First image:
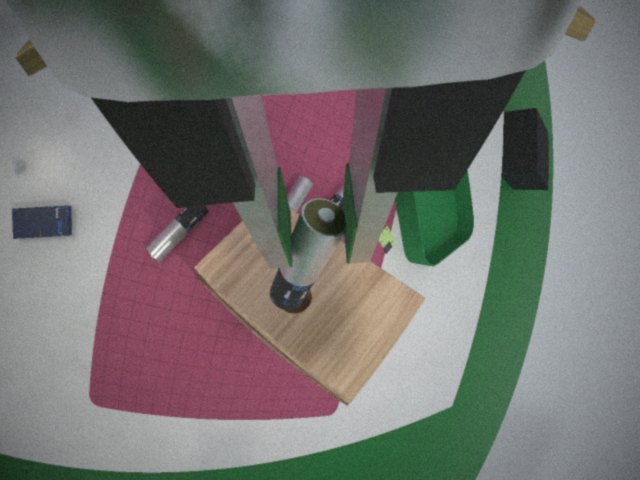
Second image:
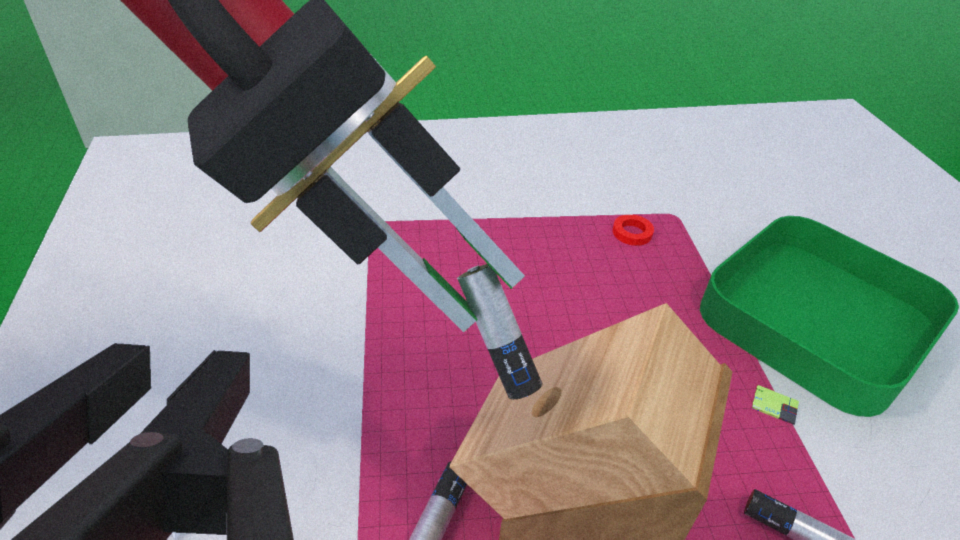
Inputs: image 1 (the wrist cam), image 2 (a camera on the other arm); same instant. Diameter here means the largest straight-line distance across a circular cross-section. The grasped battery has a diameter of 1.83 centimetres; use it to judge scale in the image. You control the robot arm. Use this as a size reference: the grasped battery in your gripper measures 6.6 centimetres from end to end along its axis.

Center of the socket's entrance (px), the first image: [294, 297]
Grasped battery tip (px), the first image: [286, 294]
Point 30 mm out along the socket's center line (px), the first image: [288, 276]
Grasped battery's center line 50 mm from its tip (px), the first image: [313, 240]
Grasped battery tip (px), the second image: [525, 391]
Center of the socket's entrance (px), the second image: [546, 402]
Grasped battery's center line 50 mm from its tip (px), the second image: [486, 298]
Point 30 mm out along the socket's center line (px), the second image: [506, 361]
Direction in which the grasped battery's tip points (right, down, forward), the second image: [0.39, 0.91, 0.12]
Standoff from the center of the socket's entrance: 13 mm
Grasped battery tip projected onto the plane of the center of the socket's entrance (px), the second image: [543, 408]
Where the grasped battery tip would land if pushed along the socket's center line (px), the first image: [289, 302]
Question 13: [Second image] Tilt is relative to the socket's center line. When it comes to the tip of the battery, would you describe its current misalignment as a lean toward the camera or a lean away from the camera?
Toward
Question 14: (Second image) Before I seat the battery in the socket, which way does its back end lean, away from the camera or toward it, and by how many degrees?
Away from the camera, by 3 degrees.
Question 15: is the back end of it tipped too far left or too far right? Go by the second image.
right
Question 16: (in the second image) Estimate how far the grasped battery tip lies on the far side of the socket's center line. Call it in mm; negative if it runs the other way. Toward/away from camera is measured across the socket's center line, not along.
-3
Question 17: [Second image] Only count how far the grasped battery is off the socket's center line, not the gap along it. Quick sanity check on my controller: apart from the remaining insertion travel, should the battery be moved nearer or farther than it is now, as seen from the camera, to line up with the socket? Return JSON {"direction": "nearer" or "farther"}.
{"direction": "farther"}
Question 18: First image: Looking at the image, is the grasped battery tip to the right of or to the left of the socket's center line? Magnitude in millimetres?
Left, 4 mm
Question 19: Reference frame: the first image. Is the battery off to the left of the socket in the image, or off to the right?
It's off to the left.
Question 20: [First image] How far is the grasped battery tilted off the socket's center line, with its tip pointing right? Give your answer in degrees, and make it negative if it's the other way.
-21
